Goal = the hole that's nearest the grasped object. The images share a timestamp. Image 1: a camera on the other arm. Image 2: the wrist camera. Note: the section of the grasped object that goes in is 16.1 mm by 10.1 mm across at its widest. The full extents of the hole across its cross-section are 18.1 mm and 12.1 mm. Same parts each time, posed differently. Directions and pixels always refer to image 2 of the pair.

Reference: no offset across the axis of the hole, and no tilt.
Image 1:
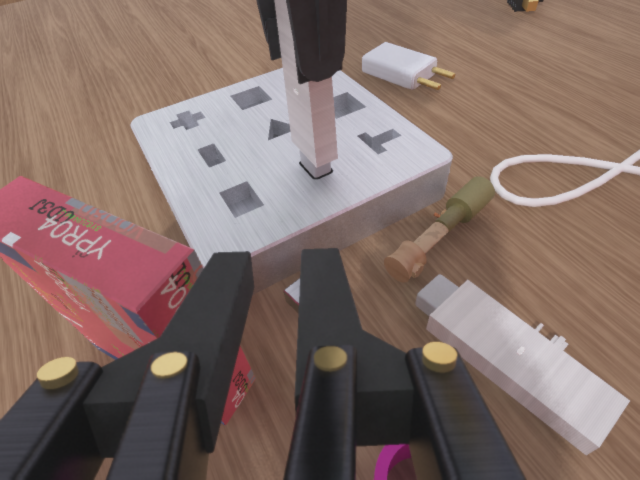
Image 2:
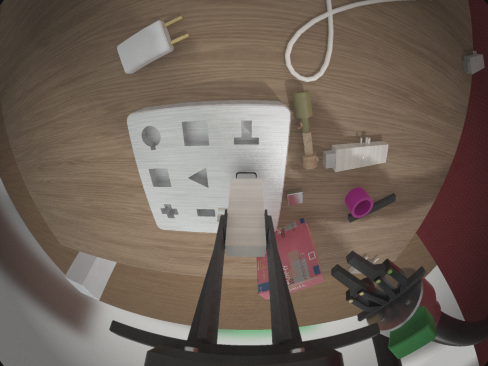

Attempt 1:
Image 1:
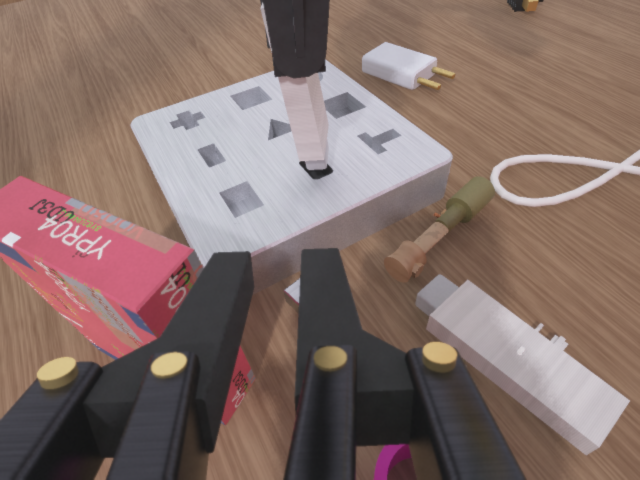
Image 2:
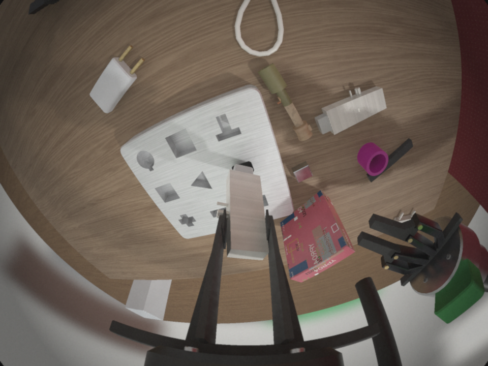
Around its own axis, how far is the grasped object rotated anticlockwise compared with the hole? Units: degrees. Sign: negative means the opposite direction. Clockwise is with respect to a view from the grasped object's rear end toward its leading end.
-36.4
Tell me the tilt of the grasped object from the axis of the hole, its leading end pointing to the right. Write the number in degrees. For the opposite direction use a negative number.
-2.3
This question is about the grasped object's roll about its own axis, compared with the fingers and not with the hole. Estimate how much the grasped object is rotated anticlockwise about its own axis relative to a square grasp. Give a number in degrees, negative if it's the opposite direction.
-17.2
